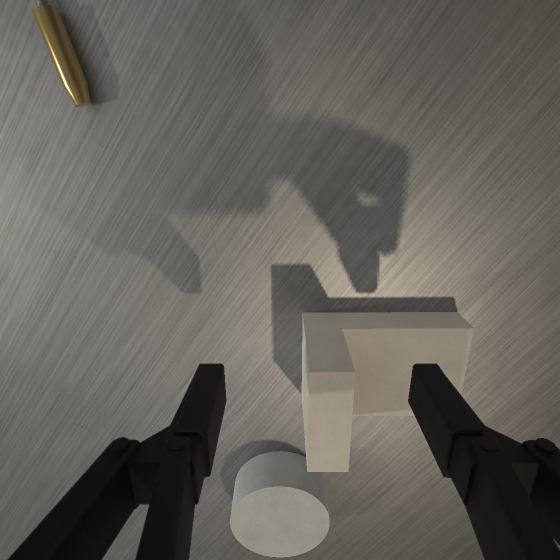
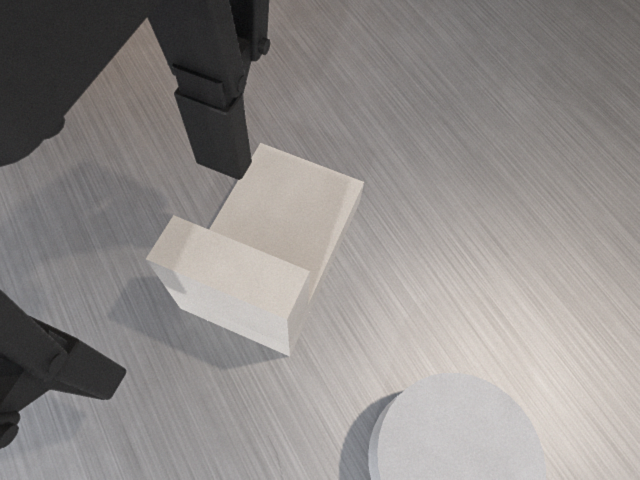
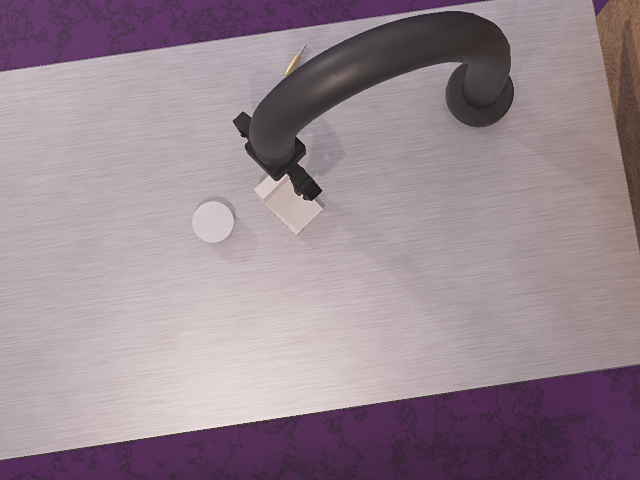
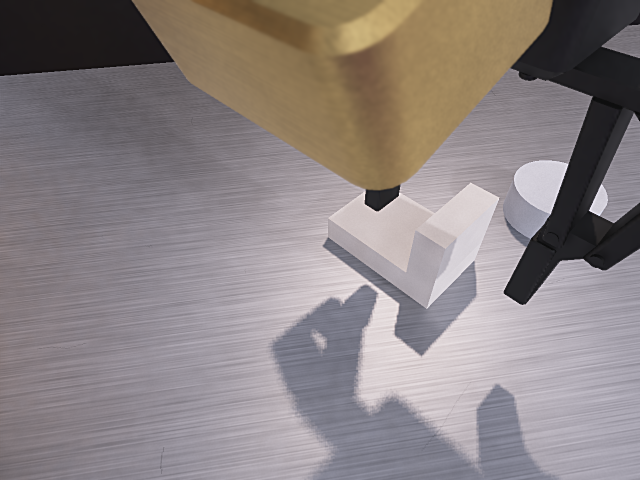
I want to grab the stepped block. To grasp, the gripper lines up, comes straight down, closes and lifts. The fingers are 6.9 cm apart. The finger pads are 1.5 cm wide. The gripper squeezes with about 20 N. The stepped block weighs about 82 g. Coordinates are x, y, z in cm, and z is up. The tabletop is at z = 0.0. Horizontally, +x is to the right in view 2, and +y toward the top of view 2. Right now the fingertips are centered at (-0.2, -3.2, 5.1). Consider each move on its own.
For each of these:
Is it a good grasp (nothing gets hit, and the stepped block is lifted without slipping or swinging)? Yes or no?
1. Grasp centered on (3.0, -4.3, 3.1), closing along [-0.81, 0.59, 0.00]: No
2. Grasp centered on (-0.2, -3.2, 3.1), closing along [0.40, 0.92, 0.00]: Yes
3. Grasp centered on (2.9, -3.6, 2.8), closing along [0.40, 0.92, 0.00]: Yes
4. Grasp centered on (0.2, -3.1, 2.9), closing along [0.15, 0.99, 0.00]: Yes
